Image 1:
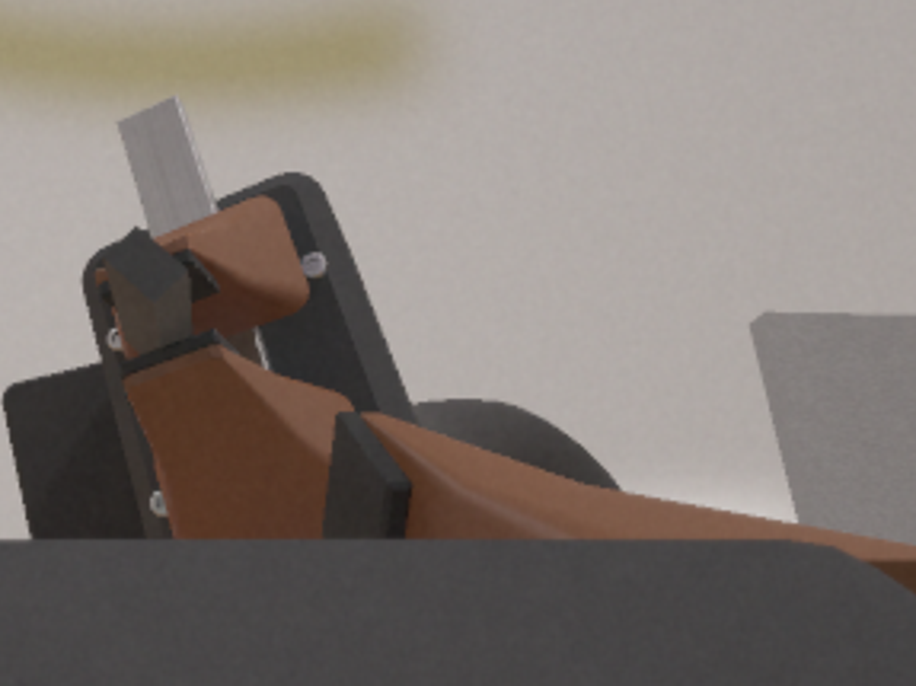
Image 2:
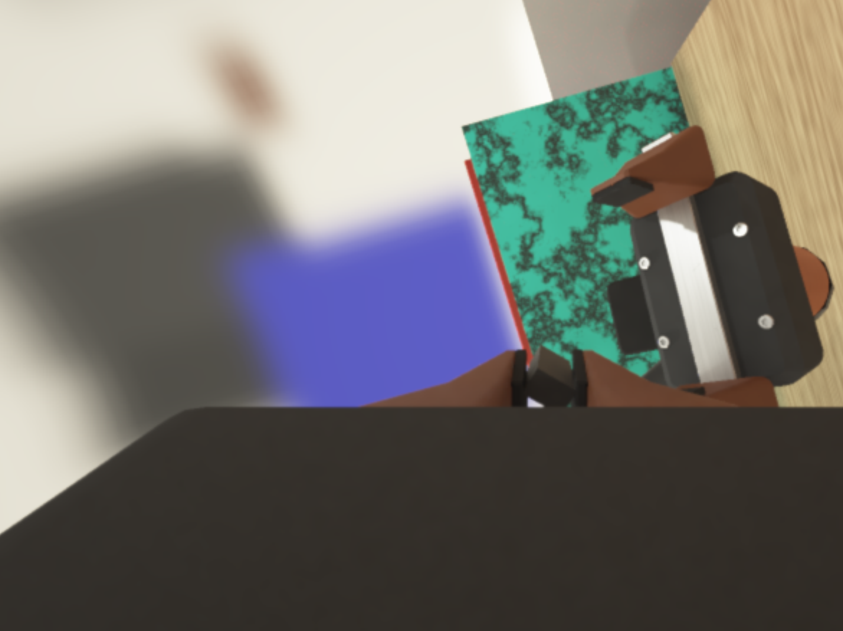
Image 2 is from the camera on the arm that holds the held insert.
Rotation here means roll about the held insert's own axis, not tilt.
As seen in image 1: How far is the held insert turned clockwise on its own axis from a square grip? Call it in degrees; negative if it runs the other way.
-30
